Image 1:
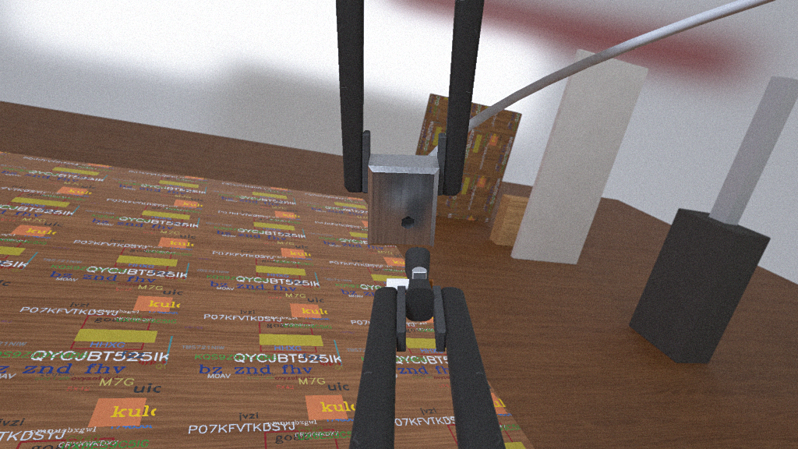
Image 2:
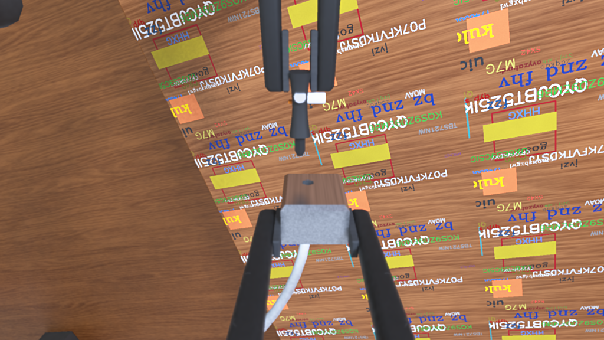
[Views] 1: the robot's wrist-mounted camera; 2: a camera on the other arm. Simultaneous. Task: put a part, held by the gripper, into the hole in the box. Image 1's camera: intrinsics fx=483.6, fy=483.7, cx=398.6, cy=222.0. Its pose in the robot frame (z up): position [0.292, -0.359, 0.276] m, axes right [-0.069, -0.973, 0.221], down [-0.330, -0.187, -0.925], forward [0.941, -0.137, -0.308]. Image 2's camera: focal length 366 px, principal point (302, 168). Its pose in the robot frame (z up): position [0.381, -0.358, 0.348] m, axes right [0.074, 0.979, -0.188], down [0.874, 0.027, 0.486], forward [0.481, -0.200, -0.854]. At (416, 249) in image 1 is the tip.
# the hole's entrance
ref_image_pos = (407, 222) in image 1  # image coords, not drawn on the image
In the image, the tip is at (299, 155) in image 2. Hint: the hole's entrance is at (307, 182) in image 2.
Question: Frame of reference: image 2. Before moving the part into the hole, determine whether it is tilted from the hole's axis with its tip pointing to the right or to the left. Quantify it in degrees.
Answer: 0°

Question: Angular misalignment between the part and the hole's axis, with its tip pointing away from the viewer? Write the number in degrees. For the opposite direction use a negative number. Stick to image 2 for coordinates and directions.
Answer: 0

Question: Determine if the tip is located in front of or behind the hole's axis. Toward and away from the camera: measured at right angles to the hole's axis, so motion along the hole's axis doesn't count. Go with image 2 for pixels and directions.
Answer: behind

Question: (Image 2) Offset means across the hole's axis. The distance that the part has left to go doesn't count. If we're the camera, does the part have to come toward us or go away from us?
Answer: toward us

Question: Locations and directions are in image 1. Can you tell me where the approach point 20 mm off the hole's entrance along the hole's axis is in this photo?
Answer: (408, 248)

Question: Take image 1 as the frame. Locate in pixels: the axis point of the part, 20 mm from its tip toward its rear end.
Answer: (418, 279)

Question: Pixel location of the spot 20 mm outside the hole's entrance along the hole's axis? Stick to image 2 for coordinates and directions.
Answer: (308, 136)

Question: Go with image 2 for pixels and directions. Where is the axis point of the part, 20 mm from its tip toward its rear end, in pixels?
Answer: (299, 107)

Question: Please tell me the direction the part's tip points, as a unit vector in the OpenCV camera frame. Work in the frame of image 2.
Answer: [0.00, 0.92, 0.39]

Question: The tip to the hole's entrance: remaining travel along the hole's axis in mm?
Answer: 10 mm

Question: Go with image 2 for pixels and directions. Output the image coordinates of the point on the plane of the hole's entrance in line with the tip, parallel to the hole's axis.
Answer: (300, 176)

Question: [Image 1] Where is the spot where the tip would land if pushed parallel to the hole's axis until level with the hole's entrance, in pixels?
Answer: (416, 237)
